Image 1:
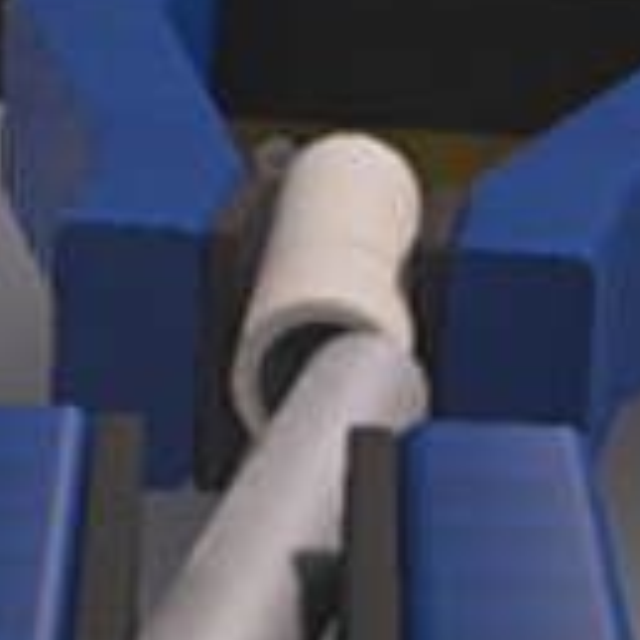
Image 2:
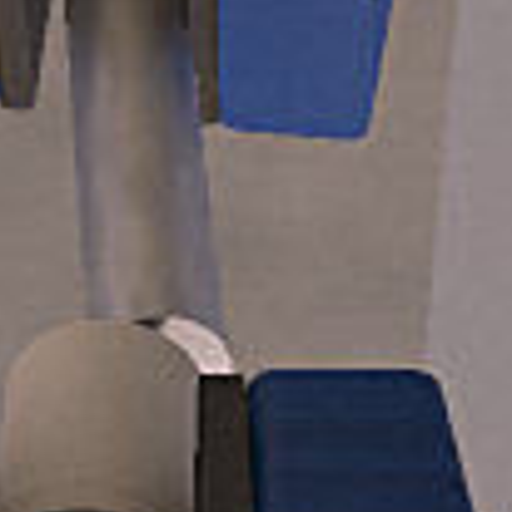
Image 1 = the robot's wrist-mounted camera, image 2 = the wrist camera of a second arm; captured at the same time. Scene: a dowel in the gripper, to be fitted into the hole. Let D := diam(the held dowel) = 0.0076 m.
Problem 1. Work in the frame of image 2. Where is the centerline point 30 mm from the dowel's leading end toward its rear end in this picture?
[130, 57]
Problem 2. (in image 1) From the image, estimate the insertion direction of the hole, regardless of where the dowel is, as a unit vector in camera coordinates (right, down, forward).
[0.06, -0.15, 0.99]
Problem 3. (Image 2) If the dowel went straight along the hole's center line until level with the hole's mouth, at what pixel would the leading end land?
[158, 391]
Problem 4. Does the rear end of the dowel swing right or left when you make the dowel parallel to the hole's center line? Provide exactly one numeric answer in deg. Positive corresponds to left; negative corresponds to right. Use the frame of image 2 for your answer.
-7
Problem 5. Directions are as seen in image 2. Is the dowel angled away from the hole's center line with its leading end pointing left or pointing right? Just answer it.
Right
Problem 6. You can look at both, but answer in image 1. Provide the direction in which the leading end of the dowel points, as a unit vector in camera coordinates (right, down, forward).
[0.17, -0.14, 0.98]
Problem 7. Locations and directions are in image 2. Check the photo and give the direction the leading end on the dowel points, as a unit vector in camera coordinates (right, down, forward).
[0.05, 0.52, -0.85]
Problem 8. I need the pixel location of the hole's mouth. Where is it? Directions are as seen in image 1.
[320, 383]
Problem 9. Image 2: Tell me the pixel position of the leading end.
[160, 372]
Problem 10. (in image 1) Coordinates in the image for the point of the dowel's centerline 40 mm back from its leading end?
[240, 627]
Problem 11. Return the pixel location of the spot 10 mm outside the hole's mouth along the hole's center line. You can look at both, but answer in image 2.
[120, 274]
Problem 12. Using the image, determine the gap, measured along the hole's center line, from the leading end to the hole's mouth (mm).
2 mm
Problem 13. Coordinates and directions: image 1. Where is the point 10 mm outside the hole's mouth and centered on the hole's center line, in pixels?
[313, 432]
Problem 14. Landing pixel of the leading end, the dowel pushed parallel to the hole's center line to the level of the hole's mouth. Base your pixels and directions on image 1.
[364, 388]
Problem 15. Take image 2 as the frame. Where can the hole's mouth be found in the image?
[108, 391]
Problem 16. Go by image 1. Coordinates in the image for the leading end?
[363, 395]
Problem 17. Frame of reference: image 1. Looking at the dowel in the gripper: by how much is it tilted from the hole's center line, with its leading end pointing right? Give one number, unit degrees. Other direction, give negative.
7
